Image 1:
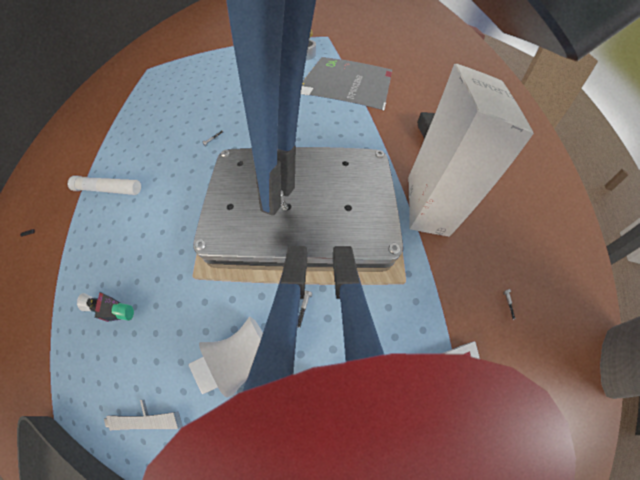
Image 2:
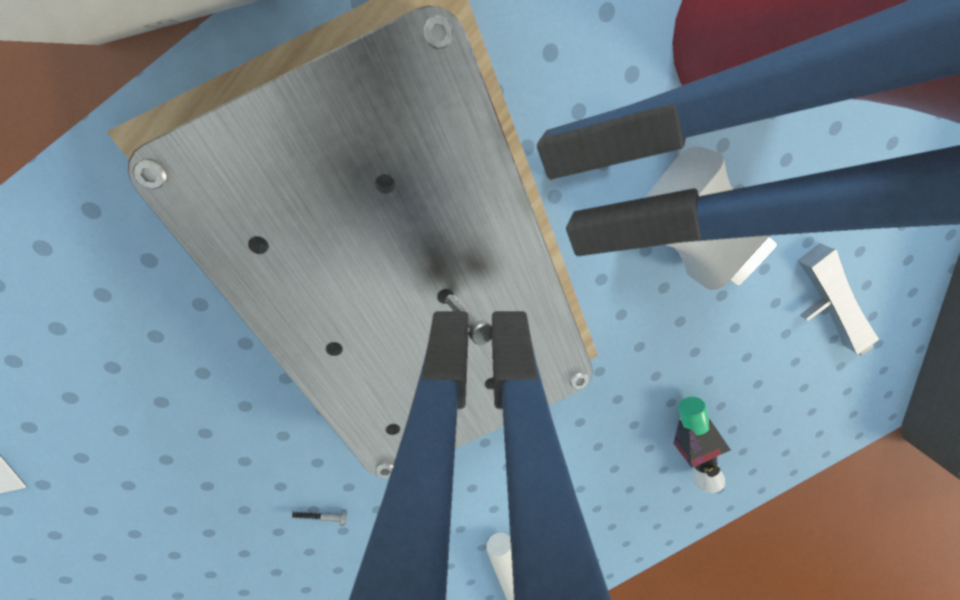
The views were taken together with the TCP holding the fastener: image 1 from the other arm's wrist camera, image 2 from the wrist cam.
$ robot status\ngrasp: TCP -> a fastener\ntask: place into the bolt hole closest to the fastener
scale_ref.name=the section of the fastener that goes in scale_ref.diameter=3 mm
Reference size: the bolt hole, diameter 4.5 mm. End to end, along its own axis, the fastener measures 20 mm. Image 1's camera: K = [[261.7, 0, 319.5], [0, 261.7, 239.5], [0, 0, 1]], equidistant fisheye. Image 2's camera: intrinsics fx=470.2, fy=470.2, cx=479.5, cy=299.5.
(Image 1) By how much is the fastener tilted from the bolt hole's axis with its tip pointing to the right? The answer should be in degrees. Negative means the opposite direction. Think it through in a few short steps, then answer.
Tip at [285, 207]
10 mm back along its center line: [281, 200]
If it were straight, that would be at [283, 196]
The difference has a component of 2.7 px to the left
At about 1.98 px/mm, that's 2.7 / 1.98 = 1.4 mm
Its tail end leans asin(1.4 / 10) = 8° that way, so its tip points to the right
Answer: 8

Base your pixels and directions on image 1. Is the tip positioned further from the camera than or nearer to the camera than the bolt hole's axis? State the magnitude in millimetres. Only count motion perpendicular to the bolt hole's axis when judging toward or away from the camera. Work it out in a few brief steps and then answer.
Image 1: tip at [285, 207], bolt hole at [287, 206]
Image 2: tip at [450, 299], bolt hole at [445, 296]
Let g be the gap along the axis, d the offset away from image 1's camera, and s the offset to the right in image 1
s ≈ -1.4 mm
In image 1 it looks -0.2 mm out along the axis: 0.56 g + 0.83 d + 0.01 s = -0.2
In image 2 it looks 1.1 mm across the axis (right is positive): -0.91 d - 0.41 s = 1.1
Solving: g = 0.5 mm, d = -0.6 mm
Answer: 0.6 mm nearer

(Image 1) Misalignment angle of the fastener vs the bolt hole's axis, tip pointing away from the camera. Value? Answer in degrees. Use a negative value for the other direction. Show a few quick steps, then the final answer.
Tip at [285, 207]
10 mm back along its center line: [281, 200]
If it were straight, that would be at [283, 196]
The difference has a component of 3.4 px nearer to the camera
At about 1.6 px/mm, that's 3.4 / 1.6 = 2.1 mm
Its tail end leans asin(2.1 / 10) = 12° that way, so its tip points further from the camera
Answer: 12
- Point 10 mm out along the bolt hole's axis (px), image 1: [286, 195]
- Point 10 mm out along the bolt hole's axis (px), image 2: [450, 314]
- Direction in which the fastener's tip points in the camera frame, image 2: [-0.43, -0.40, 0.81]
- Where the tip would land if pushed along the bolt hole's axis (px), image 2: [450, 298]
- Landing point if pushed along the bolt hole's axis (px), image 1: [285, 208]

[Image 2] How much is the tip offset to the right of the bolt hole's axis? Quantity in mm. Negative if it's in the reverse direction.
1.1

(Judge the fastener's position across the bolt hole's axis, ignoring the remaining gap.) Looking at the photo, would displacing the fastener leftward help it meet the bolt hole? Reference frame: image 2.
Yes
